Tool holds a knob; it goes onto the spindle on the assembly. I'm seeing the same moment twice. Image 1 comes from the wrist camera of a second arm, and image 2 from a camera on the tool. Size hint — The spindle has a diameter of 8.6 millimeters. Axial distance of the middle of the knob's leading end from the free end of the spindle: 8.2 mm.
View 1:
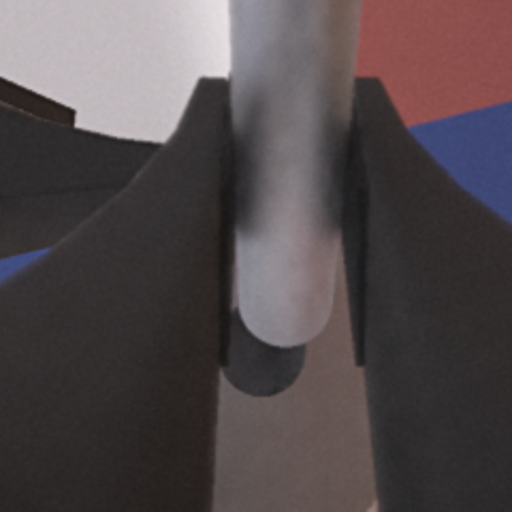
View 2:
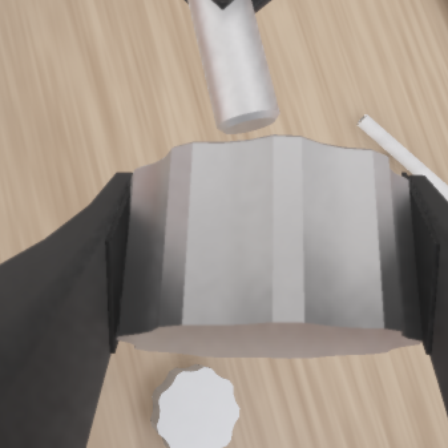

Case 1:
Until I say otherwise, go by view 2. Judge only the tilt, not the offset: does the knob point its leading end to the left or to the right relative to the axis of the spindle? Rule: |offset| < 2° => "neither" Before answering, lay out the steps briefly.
Leading end at (270, 184)
10 mm back along its center line: (269, 265)
If it were straight, that would be at (289, 265)
The difference has a component of 19.6 px to the left
At about 8.37 px/mm, that's 19.6 / 8.37 = 2.3 mm
Its back end leans asin(2.3 / 10) = 13° that way, so its leading end points to the right
Answer: Right
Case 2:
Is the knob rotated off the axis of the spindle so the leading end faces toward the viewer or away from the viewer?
Away
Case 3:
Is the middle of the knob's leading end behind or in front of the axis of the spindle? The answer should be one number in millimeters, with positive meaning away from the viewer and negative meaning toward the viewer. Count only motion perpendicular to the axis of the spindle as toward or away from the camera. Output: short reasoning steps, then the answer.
View 2: leading end at (270, 184), spindle at (249, 126)
View 1: leading end at (261, 347), spindle at (285, 303)
Let g be the gap along the axis, d the offset away from view 2's camera, and s the offset to the right in view 2
s ≈ 0.8 mm
In view 2 it looks 7.6 mm out along the axis: 0.98 g + 0.21 d = 7.6
In view 1 it looks -2.2 mm across the axis (right is positive): 1.0 d - 0.03 s = -2.2
Solving: g = 8.2 mm, d = -2.2 mm
Answer: -2.2
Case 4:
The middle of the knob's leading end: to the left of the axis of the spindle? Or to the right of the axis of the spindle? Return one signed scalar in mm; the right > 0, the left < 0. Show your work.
Leading end at (270, 184), spindle at (249, 126)
Gap along the axis ≈ 8.2 mm
Pushed straight on, it lands at (254, 121)
Its miss has a component of 6.0 px to the right
Scale that way ≈ 7.72 px/mm
Offset = 6.0 / 7.72 = 0.8 mm
Answer: +0.8
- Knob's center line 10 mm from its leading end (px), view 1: (245, 361)
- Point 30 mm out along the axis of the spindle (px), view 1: (281, 422)
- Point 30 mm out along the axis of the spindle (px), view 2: (307, 367)
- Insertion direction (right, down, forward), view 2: [-0.24, -0.92, 0.30]
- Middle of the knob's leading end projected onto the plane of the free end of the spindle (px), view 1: (261, 310)
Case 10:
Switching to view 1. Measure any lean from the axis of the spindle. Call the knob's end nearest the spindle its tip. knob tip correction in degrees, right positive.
-10
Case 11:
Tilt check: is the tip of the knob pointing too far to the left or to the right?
right
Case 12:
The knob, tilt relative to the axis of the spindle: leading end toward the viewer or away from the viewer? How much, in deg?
Toward, 14°
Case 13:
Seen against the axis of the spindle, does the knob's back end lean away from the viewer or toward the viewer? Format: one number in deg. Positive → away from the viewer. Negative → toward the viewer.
+14
